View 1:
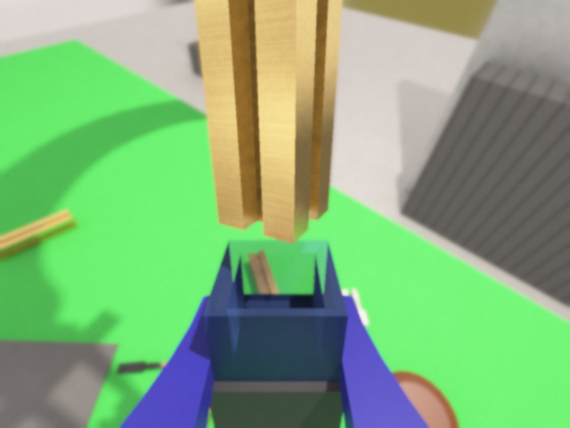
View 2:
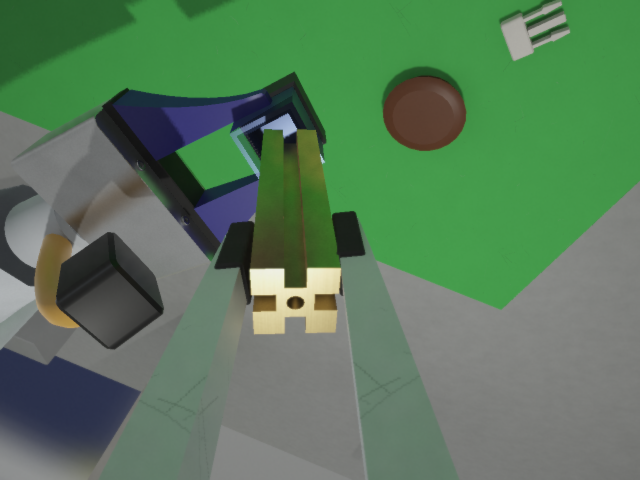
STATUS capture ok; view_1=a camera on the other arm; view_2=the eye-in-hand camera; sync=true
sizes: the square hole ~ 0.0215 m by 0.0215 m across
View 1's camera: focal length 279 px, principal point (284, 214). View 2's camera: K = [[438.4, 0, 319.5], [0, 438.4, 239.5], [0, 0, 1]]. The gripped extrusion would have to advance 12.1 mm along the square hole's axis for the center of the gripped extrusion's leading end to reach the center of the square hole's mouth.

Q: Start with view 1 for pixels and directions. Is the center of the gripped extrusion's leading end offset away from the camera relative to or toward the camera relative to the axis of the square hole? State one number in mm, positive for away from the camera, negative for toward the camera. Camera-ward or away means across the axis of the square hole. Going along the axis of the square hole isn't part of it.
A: +6.0
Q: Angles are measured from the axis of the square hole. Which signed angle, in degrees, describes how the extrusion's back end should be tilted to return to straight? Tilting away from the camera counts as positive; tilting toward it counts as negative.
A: -2°
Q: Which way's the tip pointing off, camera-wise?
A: Toward the camera.
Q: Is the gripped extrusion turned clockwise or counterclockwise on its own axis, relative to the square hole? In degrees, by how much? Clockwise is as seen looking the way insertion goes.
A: 29° clockwise
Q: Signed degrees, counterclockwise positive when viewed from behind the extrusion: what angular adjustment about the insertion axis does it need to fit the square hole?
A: +29
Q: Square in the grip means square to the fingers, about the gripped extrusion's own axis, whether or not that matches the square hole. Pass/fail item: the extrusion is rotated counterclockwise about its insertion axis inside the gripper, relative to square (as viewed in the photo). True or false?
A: False
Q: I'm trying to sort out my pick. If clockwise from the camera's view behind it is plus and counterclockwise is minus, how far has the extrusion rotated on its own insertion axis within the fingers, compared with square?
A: 8°
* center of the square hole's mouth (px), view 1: (277, 270)
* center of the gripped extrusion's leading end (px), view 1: (276, 216)
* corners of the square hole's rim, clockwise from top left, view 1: (240, 247), (315, 247), (325, 301), (226, 301)
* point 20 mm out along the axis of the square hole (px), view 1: (275, 196)
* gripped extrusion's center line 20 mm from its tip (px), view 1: (275, 134)
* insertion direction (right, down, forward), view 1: [0.00, 0.90, 0.44]
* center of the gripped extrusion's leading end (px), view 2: (289, 153)
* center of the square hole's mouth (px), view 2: (278, 148)
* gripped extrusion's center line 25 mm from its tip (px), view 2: (290, 182)
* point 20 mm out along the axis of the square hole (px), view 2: (276, 169)
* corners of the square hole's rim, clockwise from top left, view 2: (242, 138), (288, 115), (312, 158), (269, 179)
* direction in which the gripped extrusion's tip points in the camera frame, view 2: [-0.07, -0.56, 0.83]
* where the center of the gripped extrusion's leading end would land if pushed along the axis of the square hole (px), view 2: (290, 141)
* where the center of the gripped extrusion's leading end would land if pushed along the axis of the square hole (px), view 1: (276, 256)
